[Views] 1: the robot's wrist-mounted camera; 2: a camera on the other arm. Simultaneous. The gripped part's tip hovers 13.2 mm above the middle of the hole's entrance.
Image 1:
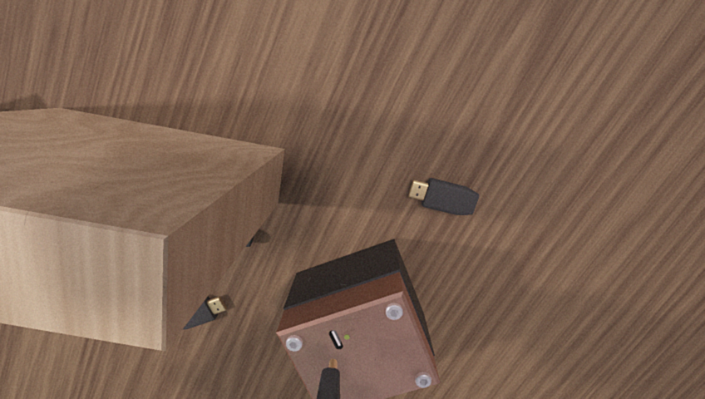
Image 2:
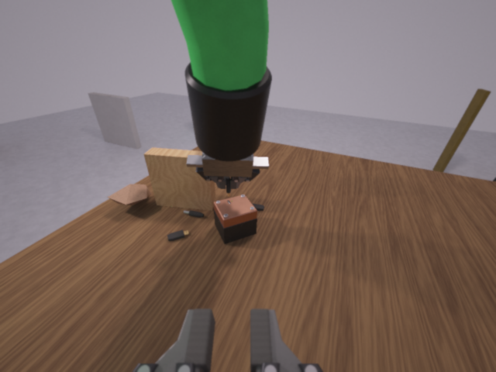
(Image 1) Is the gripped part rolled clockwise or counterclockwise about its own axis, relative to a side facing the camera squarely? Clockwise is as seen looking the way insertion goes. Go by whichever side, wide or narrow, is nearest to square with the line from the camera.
counterclockwise
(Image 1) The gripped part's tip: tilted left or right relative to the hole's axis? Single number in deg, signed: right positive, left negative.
1
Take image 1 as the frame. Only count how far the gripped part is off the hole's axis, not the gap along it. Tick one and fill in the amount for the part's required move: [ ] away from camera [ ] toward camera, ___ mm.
Toward camera, 0.9 mm
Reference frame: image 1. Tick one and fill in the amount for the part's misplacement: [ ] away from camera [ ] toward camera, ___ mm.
Away from camera, 0.9 mm
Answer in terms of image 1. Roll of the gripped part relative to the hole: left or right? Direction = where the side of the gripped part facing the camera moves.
right
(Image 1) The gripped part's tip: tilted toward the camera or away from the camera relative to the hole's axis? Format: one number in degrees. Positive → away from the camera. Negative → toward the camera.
2
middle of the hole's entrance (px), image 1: (336, 339)
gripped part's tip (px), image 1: (333, 368)
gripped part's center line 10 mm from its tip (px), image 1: (330, 391)
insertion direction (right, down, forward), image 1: [0.04, -0.30, 0.95]
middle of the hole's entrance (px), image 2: (228, 202)
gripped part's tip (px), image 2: (228, 195)
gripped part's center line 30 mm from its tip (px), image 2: (228, 176)
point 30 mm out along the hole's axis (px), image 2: (228, 184)
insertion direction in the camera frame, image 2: [-0.03, 0.84, 0.54]
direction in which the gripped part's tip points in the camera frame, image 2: [0.00, 0.86, 0.50]
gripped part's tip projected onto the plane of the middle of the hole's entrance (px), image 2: (229, 202)
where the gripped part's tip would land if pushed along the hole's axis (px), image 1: (336, 342)
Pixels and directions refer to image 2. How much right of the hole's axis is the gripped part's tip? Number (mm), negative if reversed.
0.2
